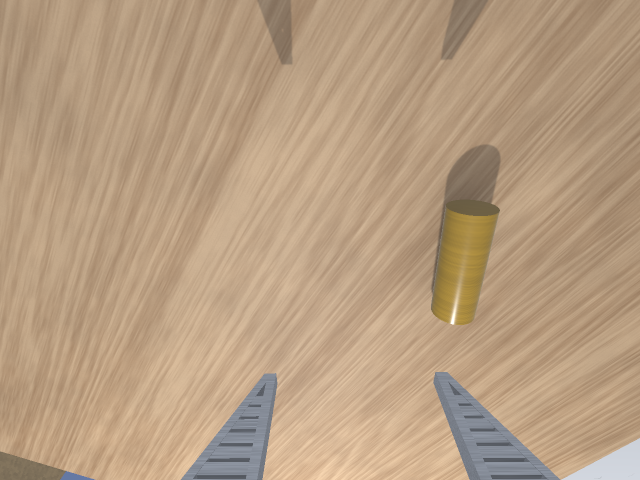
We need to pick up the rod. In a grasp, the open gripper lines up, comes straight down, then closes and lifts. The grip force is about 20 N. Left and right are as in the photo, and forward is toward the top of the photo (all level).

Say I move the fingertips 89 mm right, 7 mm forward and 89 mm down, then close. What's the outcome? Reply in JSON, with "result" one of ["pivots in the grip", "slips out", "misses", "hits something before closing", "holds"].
{"result": "holds"}

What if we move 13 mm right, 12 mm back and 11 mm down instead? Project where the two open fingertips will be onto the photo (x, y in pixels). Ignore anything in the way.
(309, 375) and (449, 374)

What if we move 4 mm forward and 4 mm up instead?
(274, 379) and (439, 378)

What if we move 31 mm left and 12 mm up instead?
(193, 404) and (364, 403)

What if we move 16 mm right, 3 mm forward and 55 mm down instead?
(317, 294) and (430, 292)
